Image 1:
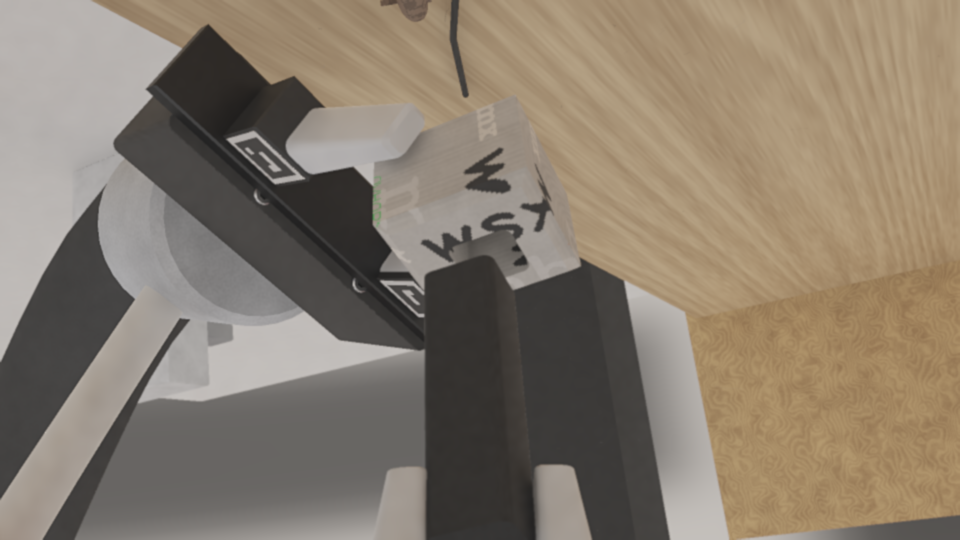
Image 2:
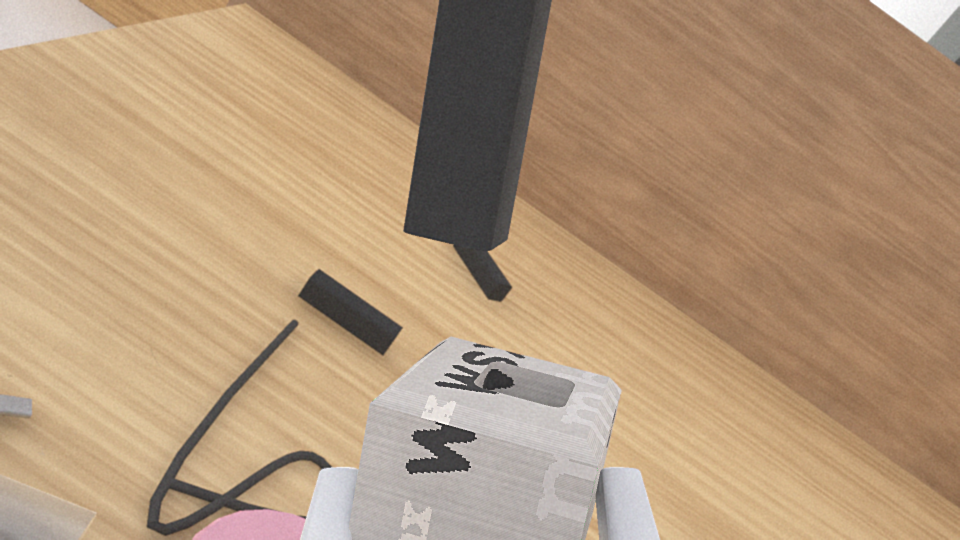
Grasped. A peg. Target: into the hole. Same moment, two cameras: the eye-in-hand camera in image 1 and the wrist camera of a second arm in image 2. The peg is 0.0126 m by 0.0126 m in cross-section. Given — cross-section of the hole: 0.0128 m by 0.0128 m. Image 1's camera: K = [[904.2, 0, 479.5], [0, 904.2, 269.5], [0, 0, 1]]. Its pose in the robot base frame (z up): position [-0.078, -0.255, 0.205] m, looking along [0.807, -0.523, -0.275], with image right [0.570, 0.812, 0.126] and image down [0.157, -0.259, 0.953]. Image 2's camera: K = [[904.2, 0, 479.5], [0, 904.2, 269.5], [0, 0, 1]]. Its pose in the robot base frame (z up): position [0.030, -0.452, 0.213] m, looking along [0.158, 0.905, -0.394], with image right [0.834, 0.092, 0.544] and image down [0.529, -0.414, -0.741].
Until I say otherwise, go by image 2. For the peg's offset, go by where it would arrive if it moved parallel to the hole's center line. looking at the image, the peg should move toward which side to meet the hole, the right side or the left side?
the right side
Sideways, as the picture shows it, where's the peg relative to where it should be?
Too far left
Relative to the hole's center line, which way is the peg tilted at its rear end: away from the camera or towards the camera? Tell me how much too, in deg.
1.1 degrees towards
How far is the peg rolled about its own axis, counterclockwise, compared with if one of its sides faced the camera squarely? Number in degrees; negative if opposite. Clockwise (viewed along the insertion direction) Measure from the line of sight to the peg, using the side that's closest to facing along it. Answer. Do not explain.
-15.2
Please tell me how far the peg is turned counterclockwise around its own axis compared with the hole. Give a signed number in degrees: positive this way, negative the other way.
-1.3
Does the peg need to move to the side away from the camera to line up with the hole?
No
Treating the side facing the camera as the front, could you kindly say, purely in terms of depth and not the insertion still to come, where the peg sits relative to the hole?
Behind it
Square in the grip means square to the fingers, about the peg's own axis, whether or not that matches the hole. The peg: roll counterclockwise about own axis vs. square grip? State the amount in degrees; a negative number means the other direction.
22.0
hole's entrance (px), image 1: (489, 259)
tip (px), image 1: (469, 286)
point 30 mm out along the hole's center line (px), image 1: (503, 387)
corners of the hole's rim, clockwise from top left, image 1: (445, 249), (507, 227), (532, 268), (473, 288)
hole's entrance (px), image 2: (525, 383)
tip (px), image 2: (456, 235)
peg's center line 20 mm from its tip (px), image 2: (481, 91)
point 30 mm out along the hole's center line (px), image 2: (569, 172)
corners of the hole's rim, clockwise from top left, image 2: (492, 359), (576, 381), (563, 409), (470, 385)
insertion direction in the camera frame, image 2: [-0.18, 0.96, 0.22]
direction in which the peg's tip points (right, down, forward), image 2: [-0.17, 0.96, 0.24]
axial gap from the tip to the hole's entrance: 18.1 mm
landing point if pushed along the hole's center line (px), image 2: (434, 357)
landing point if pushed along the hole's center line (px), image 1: (463, 211)
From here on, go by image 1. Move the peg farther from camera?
Yes
